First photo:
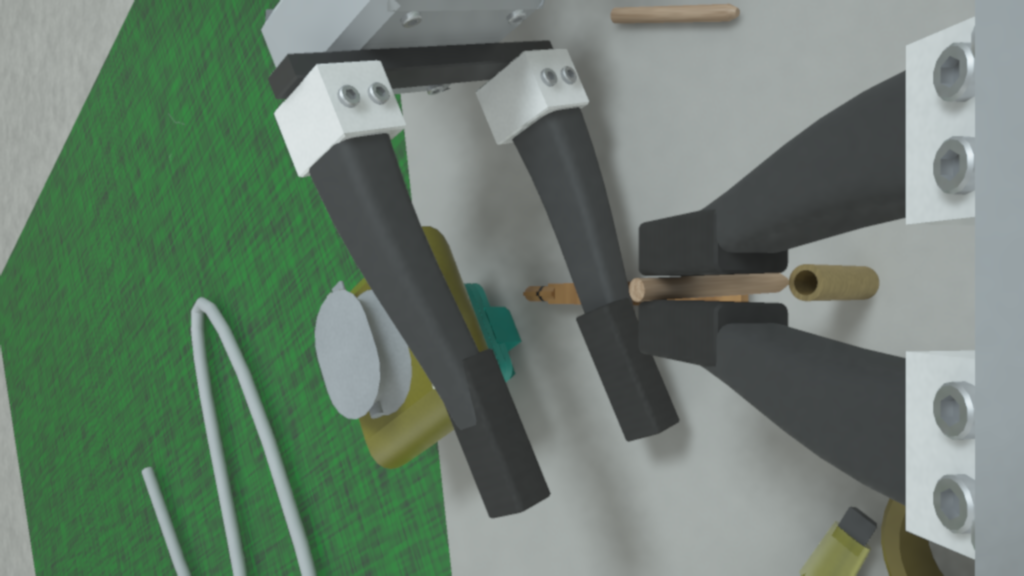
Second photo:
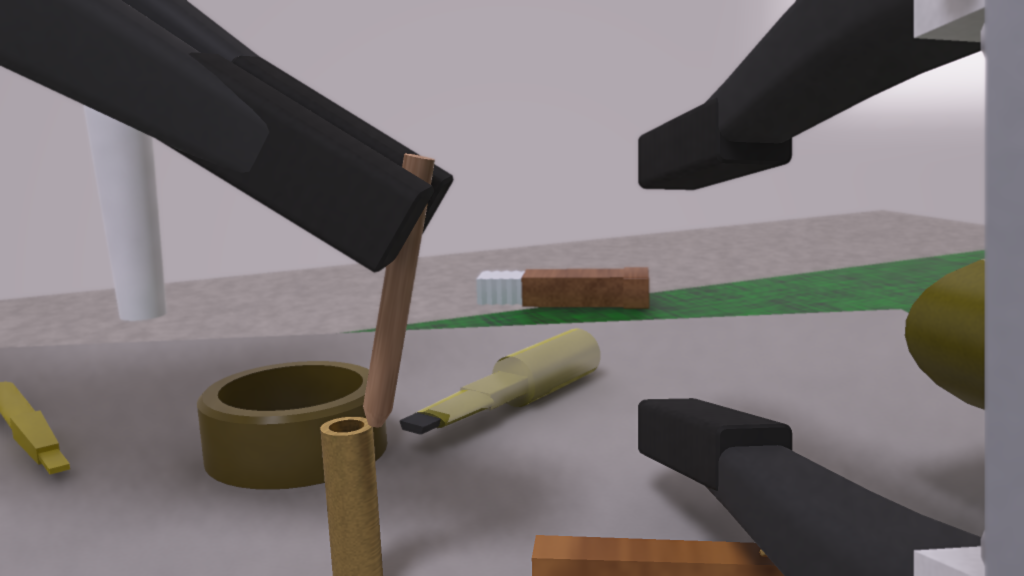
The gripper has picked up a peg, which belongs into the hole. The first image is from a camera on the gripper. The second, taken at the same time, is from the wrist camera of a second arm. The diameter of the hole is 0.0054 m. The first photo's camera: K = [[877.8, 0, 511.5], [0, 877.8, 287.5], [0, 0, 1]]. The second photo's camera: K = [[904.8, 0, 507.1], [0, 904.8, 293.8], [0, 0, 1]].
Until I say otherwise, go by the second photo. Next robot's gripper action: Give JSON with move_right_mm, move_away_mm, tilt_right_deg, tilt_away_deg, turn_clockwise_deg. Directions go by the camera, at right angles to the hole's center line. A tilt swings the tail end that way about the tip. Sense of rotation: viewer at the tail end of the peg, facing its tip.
{"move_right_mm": -4.3, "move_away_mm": 1.6, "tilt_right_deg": -12, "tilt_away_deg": 2, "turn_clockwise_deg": 0}
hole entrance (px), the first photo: (805, 282)
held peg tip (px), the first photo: (785, 281)
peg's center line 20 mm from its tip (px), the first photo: (717, 285)
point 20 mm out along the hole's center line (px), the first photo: (756, 282)
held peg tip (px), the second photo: (375, 424)
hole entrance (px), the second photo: (346, 425)
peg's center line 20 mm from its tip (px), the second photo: (396, 298)
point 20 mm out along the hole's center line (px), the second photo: (336, 299)
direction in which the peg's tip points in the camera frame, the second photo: [-0.19, 0.96, 0.21]
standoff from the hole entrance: 0.4 mm
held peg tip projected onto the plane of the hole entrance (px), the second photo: (375, 426)
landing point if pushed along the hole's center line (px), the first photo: (785, 281)
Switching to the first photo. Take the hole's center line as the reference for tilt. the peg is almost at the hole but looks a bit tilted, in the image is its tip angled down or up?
its tip is angled up.
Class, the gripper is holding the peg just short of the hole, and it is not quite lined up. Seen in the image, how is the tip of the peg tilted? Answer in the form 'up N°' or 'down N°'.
up 2°
